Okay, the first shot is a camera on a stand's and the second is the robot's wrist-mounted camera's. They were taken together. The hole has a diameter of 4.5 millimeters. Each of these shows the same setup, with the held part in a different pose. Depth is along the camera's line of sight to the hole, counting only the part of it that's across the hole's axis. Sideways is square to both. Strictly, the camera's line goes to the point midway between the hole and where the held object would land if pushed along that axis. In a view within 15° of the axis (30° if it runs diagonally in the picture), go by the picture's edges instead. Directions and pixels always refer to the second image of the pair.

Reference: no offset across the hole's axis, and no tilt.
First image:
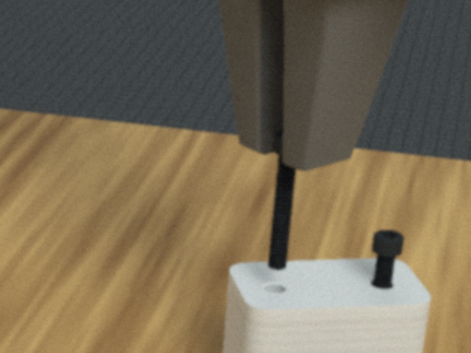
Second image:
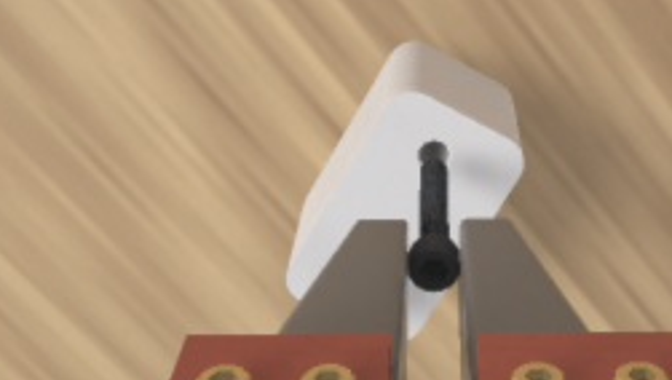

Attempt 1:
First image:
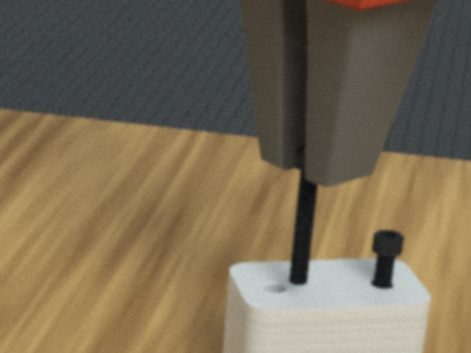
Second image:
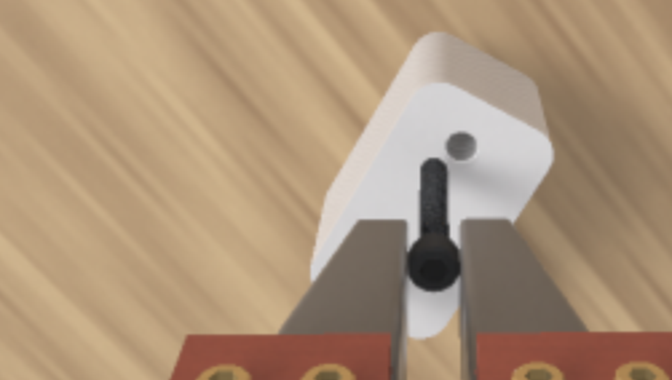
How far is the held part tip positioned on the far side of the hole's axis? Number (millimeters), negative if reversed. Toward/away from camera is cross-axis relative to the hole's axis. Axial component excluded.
2.3
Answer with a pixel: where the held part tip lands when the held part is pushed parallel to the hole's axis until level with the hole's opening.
(434, 162)
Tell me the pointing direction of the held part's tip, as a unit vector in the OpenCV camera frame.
[-0.03, -0.34, 0.94]

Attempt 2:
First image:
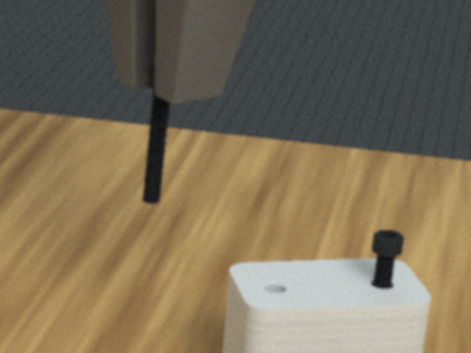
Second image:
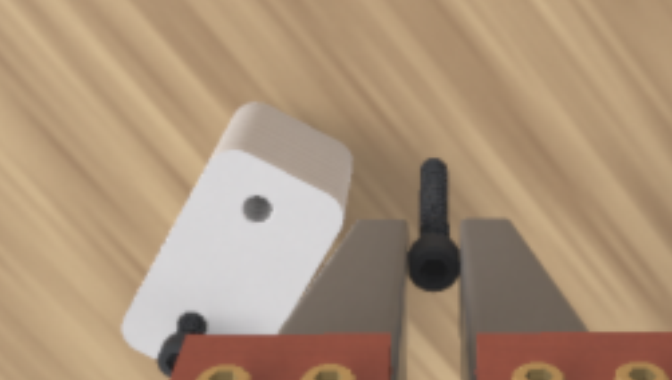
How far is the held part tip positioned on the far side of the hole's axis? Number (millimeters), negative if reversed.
-16.7
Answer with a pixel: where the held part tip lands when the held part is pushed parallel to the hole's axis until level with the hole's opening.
(433, 138)
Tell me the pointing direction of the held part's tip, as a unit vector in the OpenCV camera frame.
[-0.03, -0.34, 0.94]

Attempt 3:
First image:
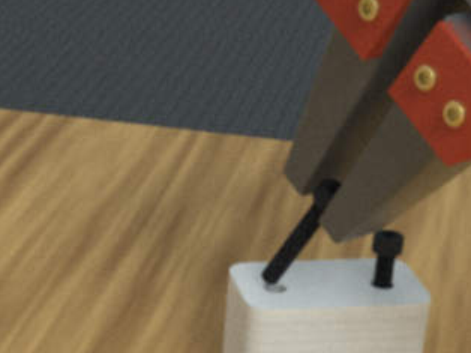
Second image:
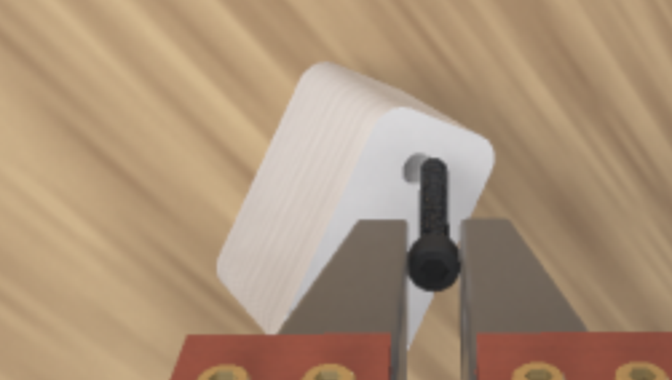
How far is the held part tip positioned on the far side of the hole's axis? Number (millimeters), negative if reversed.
1.3
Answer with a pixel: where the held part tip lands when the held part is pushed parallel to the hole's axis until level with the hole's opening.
(428, 165)
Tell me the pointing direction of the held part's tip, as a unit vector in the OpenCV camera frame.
[-0.03, -0.34, 0.94]
